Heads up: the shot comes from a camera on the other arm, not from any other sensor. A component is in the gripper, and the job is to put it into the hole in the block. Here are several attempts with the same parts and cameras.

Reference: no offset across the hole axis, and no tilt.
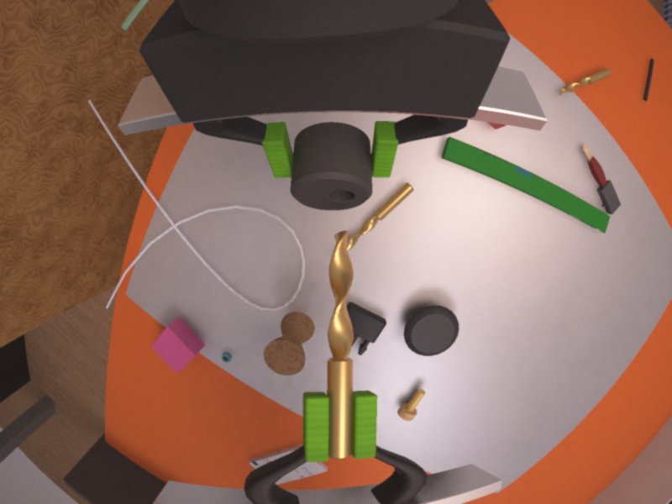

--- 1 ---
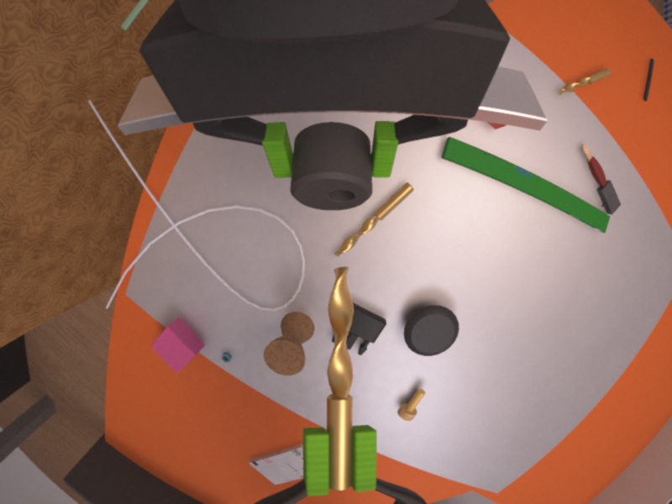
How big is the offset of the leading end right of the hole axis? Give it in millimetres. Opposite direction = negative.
0

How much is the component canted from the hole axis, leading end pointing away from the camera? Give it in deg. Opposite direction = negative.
0

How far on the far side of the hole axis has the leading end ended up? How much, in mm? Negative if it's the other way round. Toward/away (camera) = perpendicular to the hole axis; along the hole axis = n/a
0

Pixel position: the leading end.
(341,268)

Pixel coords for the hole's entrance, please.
(341,196)

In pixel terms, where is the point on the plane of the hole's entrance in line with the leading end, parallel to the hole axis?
(341,195)

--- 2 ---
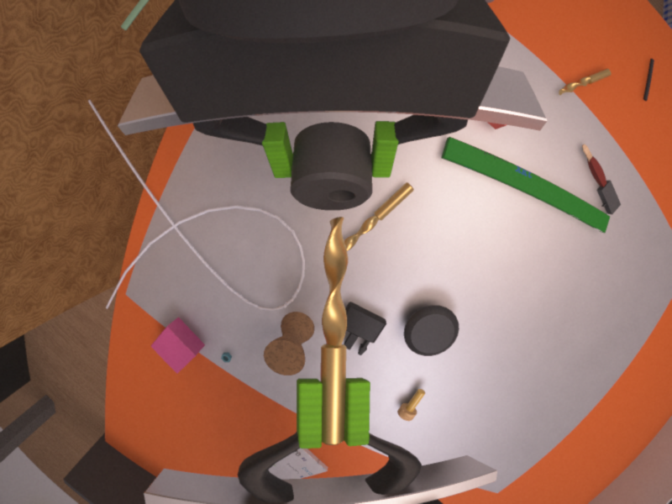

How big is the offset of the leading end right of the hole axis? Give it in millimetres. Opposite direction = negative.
-2

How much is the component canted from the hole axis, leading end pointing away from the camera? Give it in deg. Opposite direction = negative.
-3

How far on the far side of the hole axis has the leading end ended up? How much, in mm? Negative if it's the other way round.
-2

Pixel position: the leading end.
(336,220)

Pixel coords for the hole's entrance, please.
(341,196)

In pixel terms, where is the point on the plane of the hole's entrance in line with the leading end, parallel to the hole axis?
(337,194)

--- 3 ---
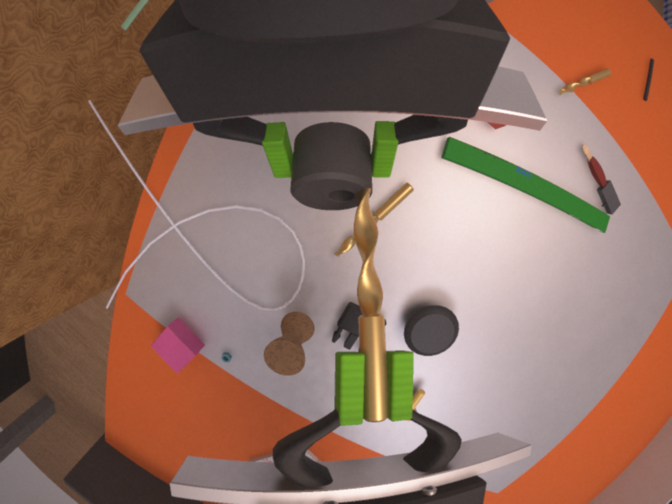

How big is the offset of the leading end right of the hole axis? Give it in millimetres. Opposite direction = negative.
8

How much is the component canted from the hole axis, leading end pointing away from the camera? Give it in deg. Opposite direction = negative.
-1

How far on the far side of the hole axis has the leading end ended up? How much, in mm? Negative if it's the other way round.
-4

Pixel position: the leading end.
(363,192)

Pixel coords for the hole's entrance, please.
(341,196)

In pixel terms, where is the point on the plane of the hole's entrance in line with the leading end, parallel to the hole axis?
(362,192)

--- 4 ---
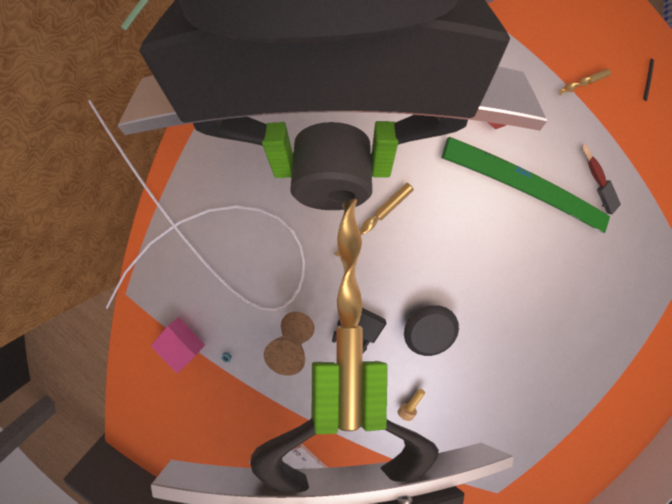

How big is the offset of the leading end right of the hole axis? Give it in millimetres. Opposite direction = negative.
3

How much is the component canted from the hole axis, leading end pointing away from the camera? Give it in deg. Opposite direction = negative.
-1

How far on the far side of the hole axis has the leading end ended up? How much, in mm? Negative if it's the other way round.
-3

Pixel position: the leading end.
(349,203)

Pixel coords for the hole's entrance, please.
(341,196)

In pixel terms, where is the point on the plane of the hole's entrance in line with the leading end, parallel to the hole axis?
(349,193)

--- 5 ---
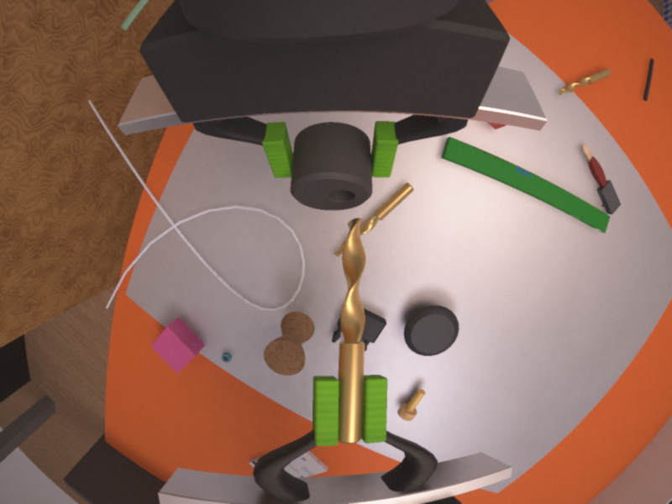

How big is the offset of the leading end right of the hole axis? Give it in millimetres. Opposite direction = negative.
5

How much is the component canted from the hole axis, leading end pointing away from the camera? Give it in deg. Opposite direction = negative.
2

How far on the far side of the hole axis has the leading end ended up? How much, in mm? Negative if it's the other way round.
3

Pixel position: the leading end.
(354,221)

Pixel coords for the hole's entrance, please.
(341,196)

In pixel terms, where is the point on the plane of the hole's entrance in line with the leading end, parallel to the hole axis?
(354,199)

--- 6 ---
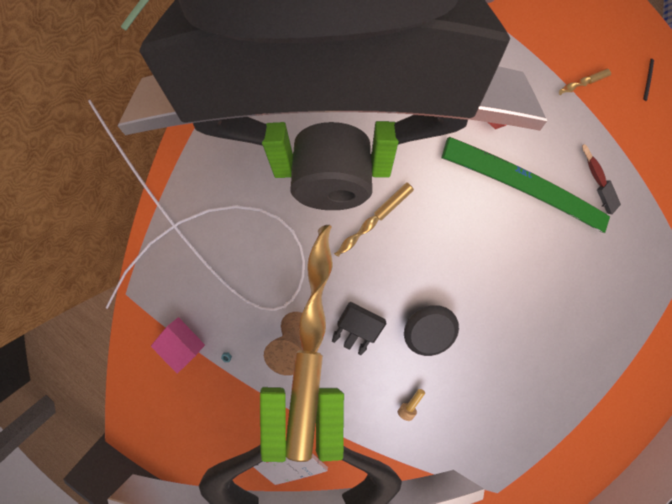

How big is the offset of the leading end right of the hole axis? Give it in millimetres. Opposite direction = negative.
-6

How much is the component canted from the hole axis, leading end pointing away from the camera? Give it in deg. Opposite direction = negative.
8

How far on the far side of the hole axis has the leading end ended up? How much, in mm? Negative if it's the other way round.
0

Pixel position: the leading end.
(324,229)

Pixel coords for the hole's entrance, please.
(341,196)

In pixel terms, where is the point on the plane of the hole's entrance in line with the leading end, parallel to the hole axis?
(325,196)

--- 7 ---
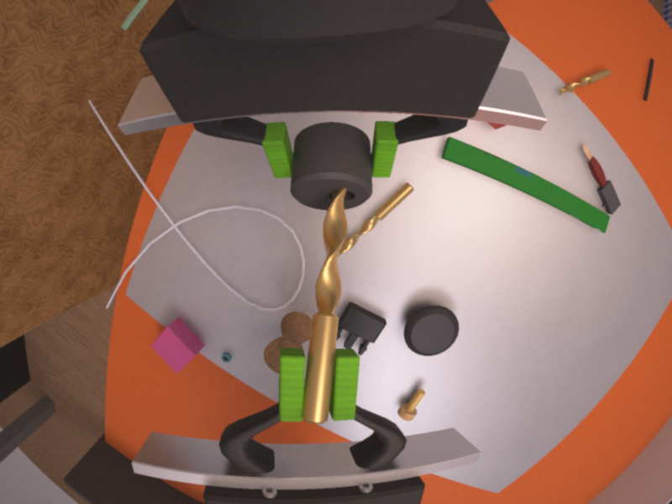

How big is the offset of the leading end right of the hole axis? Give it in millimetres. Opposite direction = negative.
-1

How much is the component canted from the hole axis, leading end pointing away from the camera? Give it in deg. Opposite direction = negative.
1

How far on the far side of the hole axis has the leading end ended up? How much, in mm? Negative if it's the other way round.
-5

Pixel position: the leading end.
(339,192)

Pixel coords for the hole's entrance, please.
(341,196)

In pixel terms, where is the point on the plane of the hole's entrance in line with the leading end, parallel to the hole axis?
(339,191)
